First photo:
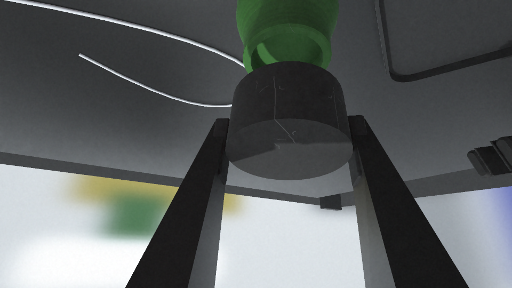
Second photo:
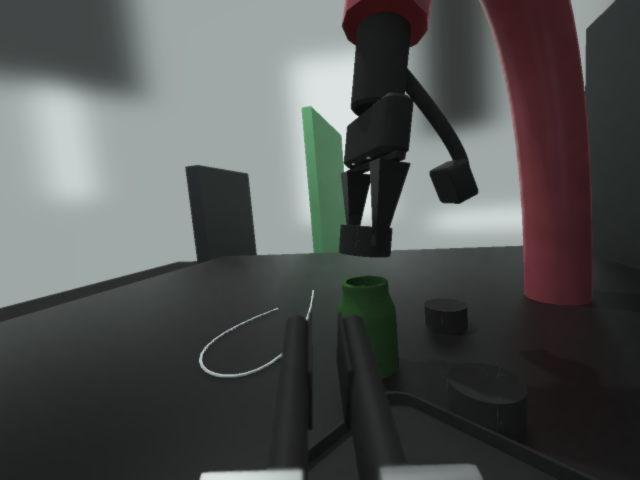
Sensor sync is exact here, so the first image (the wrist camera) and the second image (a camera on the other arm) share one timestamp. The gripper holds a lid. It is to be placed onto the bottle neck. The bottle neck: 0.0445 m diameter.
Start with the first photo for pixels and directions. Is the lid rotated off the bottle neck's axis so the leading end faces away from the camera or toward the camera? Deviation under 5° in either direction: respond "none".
Away

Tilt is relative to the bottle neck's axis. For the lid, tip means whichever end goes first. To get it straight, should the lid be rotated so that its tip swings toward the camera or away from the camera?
Toward the camera

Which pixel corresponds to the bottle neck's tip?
(286, 62)

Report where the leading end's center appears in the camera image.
(286, 105)

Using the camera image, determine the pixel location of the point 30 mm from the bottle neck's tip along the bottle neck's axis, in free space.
(286, 114)

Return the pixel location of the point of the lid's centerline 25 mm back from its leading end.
(286, 152)

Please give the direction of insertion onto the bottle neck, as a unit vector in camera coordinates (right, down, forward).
[0.05, -0.92, 0.38]

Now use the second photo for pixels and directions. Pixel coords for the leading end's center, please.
(364, 254)

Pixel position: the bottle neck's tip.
(364, 280)

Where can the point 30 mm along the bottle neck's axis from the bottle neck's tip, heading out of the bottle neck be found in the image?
(362, 250)

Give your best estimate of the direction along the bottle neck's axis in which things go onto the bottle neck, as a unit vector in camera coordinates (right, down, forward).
[0.08, 0.99, 0.11]

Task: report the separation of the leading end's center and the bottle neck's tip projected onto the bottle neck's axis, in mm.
26.2 mm

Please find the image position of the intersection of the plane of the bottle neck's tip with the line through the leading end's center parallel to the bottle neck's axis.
(366, 280)

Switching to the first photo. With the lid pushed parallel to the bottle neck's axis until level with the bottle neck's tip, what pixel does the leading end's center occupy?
(286, 60)

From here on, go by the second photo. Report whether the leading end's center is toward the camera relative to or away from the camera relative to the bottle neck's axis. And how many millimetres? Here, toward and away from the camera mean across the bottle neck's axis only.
Away, 0.7 mm
